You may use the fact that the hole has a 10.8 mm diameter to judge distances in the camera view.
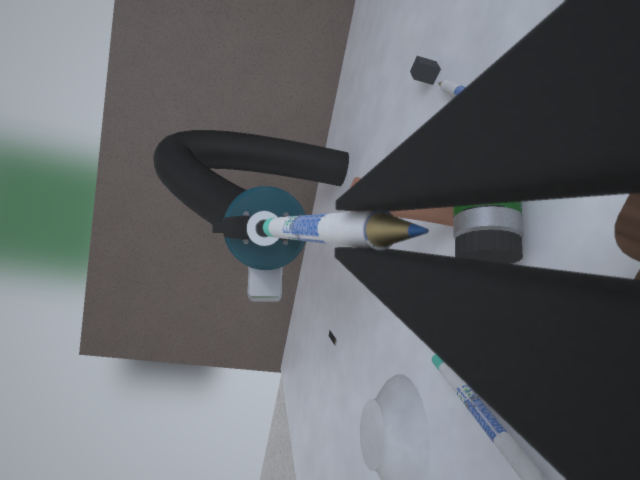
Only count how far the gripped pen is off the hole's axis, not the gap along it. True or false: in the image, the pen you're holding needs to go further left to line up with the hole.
True
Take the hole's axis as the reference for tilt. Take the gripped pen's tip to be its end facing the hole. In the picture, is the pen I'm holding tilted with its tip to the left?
Yes
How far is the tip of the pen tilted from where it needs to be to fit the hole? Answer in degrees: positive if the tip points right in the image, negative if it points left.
-14°
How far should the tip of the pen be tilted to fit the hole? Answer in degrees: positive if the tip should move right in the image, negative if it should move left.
+14°
